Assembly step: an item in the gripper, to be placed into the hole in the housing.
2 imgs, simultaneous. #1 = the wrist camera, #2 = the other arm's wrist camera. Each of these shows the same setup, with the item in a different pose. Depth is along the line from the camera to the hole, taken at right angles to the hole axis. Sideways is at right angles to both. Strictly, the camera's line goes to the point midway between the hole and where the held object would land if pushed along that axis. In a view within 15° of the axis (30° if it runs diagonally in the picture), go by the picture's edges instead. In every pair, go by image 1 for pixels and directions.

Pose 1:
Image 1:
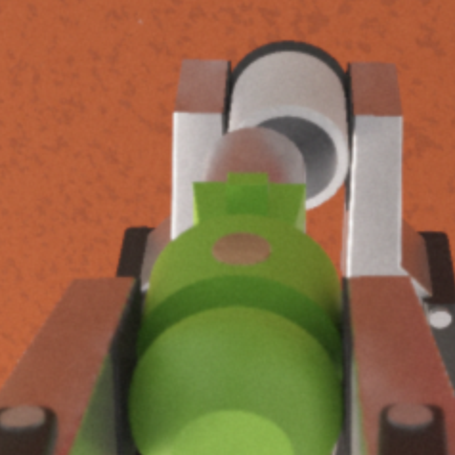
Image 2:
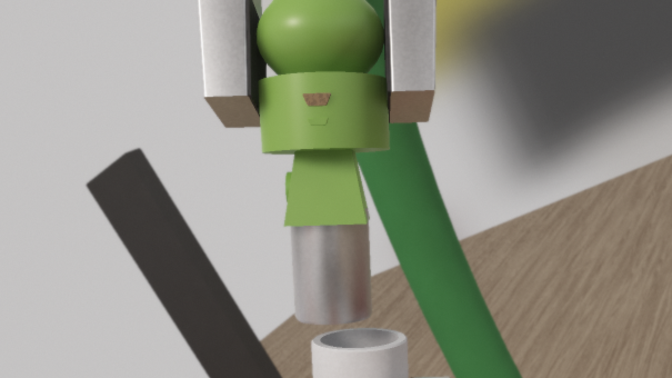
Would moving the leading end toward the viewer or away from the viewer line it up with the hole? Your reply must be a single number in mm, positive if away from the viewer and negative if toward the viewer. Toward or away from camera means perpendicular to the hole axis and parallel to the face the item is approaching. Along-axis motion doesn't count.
1
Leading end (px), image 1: (254, 169)

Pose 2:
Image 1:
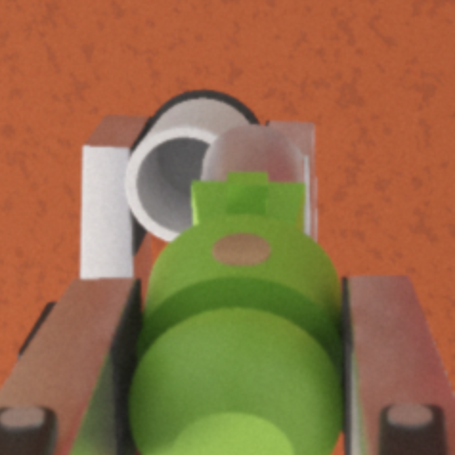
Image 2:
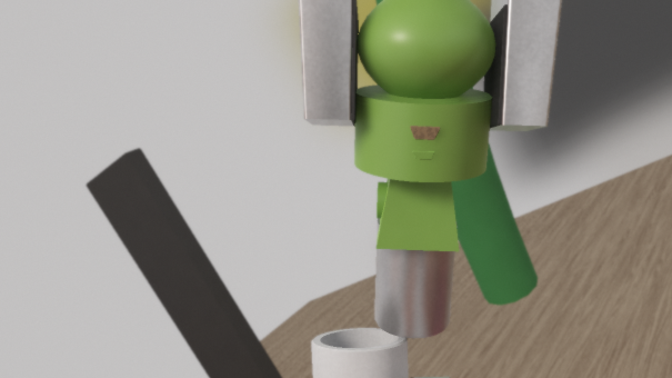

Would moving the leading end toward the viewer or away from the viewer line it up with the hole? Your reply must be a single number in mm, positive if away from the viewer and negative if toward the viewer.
9
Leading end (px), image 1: (254, 167)
